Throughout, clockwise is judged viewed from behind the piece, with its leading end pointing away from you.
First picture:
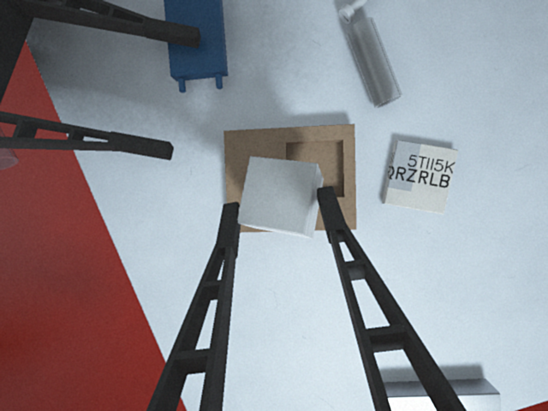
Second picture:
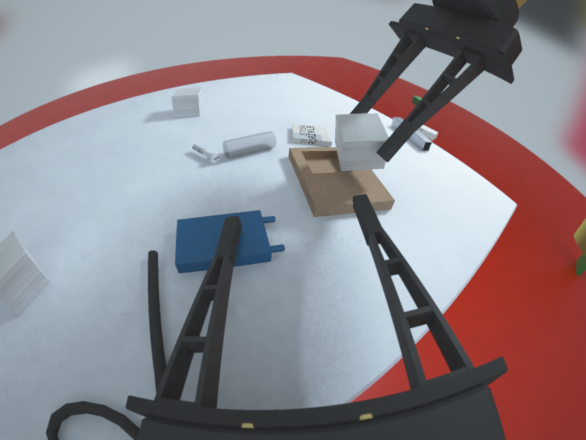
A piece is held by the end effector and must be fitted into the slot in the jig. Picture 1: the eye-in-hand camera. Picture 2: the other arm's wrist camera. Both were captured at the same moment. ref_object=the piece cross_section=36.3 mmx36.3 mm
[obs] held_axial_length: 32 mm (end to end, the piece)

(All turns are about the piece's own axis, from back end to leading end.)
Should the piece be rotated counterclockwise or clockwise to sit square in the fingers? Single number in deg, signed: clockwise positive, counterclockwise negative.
-20

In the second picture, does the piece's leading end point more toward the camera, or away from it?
Away

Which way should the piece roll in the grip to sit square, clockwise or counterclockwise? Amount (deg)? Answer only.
Counterclockwise, 20 degrees
